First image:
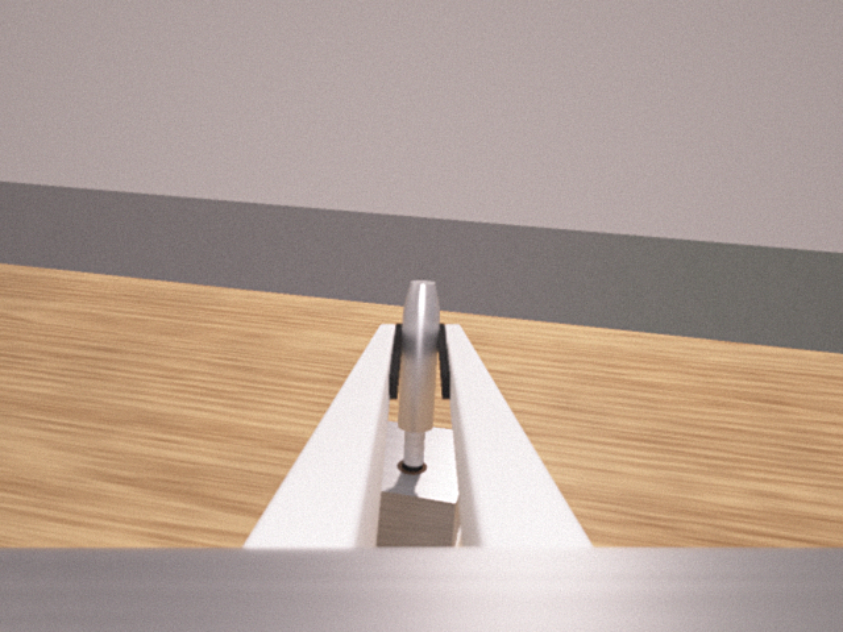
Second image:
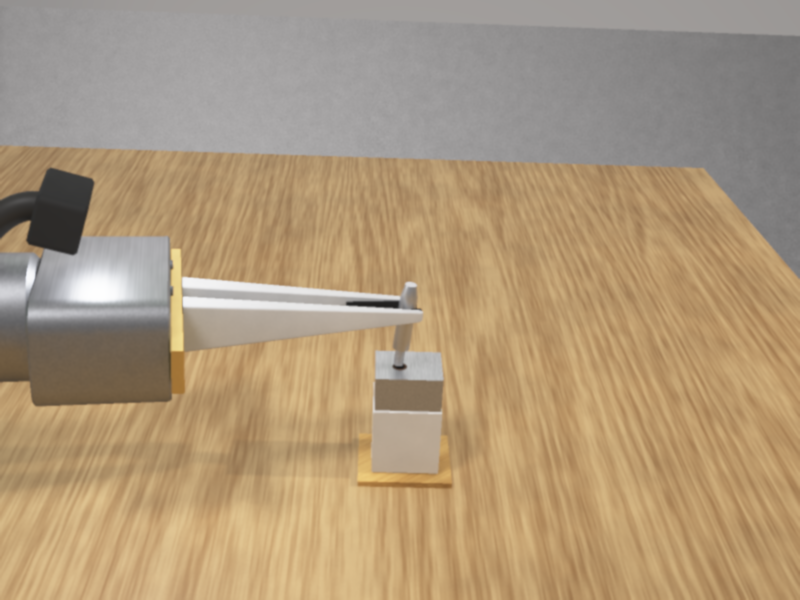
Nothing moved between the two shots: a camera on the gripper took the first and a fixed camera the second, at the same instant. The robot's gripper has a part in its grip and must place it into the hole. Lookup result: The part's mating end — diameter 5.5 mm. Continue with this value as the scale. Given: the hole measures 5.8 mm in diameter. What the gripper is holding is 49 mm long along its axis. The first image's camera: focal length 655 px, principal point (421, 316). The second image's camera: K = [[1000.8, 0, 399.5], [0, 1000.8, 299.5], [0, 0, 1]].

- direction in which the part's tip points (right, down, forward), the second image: [-0.14, 0.89, 0.43]
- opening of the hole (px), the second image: (399, 366)
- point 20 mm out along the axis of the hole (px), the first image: (416, 399)
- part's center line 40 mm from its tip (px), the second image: (408, 300)
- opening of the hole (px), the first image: (412, 466)
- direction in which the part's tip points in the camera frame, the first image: [-0.05, 0.98, 0.21]

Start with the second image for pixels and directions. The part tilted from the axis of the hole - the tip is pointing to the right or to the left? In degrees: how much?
left, 6°

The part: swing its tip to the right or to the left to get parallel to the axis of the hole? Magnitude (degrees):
right, 6°
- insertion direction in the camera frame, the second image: [-0.04, 0.89, 0.45]

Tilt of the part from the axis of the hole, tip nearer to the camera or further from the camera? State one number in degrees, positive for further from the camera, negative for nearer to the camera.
-1
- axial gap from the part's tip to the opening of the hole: 1.3 mm
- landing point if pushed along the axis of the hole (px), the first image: (413, 468)
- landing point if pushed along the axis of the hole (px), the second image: (397, 366)
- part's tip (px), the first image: (413, 464)
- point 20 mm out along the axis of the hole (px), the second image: (401, 334)
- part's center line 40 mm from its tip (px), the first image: (421, 318)
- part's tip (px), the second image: (398, 364)
